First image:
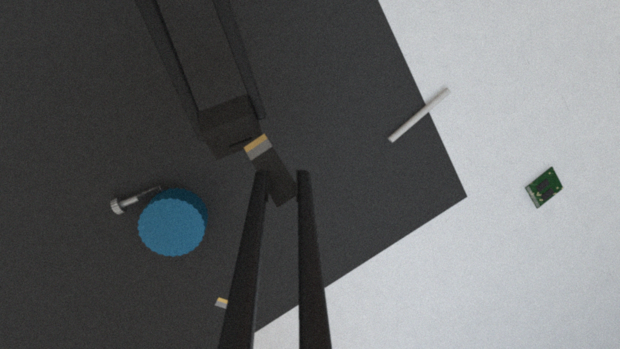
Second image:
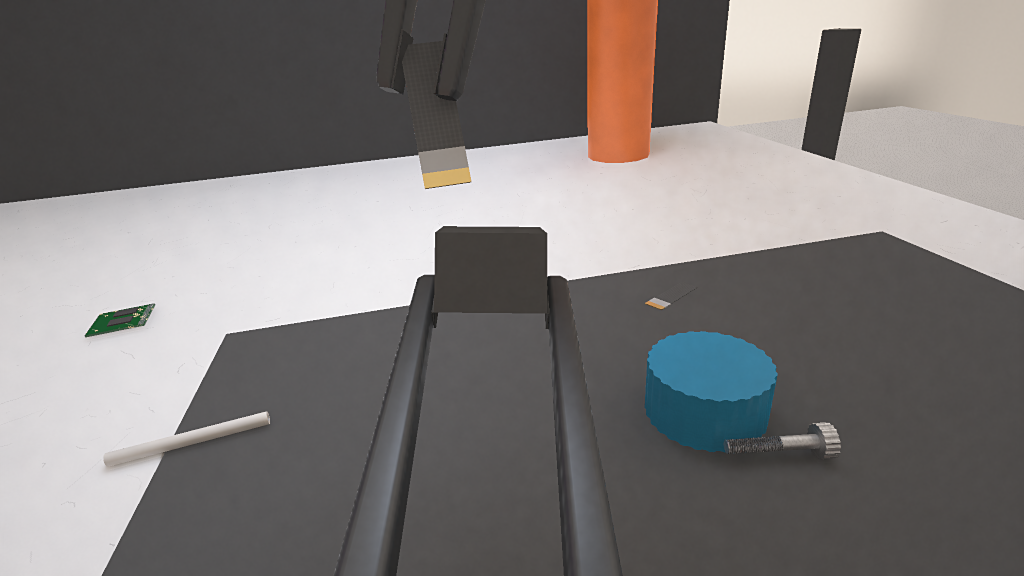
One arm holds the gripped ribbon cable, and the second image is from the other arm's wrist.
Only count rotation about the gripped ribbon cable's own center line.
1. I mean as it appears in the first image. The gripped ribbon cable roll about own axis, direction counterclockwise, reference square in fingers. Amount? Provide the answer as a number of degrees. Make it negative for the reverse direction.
23.3
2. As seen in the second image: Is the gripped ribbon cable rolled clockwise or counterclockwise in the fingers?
Clockwise
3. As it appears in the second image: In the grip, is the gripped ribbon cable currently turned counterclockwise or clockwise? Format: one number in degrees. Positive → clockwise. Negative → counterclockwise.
23.3
